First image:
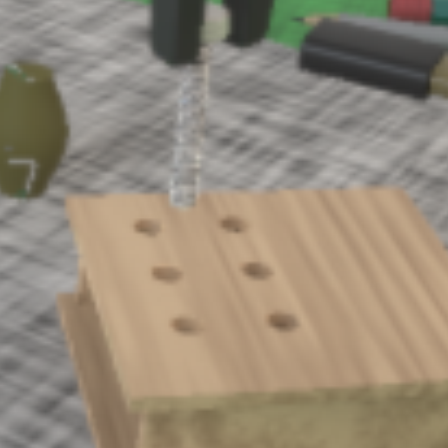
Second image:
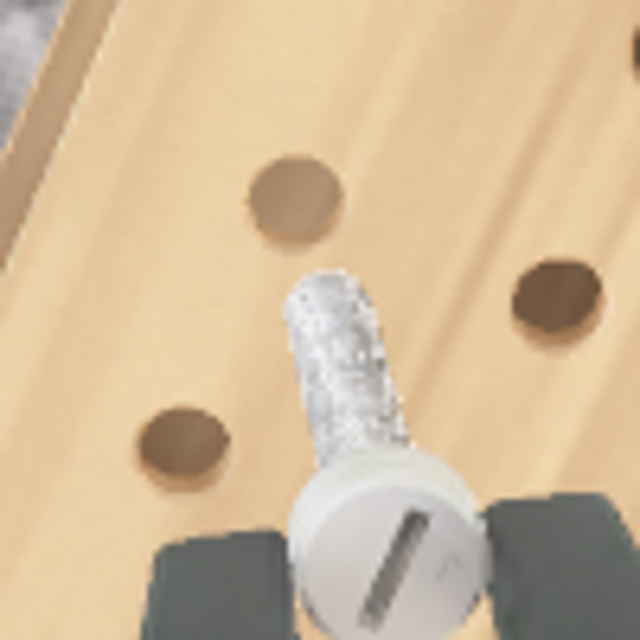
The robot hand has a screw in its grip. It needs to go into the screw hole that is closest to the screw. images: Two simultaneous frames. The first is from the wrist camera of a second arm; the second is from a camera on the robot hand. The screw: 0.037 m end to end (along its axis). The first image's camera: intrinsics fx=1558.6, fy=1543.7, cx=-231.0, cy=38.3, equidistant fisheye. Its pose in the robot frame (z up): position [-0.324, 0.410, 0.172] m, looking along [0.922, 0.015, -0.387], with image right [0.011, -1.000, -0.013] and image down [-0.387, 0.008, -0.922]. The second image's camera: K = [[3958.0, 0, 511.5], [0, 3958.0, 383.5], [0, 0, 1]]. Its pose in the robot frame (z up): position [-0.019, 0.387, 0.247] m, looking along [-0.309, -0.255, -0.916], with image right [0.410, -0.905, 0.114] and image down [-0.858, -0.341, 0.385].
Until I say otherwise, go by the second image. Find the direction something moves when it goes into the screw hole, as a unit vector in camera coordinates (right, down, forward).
[-0.11, -0.38, 0.92]

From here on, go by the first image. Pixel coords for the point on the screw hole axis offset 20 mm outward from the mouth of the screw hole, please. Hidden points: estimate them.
(178, 175)

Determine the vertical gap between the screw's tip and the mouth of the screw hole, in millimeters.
14.8 mm

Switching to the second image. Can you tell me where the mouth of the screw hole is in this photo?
(297, 204)

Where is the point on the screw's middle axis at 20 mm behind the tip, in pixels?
(361, 441)

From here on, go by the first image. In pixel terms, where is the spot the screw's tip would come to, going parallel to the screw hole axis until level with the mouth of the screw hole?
(173, 273)

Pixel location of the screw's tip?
(182, 202)

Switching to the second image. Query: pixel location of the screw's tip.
(328, 309)

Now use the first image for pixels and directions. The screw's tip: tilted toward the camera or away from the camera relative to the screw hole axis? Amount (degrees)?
toward, 1.8°

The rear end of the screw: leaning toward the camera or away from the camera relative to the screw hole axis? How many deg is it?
away, 1.8°

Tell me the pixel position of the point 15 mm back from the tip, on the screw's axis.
(190, 126)

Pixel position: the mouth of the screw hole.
(167, 272)

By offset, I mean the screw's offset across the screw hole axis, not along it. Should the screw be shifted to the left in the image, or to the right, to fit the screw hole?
It should be shifted to the left.

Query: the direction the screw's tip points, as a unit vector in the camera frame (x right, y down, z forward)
[0.01, 0.93, 0.36]

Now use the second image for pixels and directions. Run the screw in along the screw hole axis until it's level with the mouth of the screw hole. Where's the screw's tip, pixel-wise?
(310, 218)

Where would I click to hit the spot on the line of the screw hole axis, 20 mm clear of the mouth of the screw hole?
(320, 329)

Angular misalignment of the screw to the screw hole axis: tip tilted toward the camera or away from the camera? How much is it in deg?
away, 1.6°

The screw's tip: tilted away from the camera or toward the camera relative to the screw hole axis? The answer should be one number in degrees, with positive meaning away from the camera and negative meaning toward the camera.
1.6
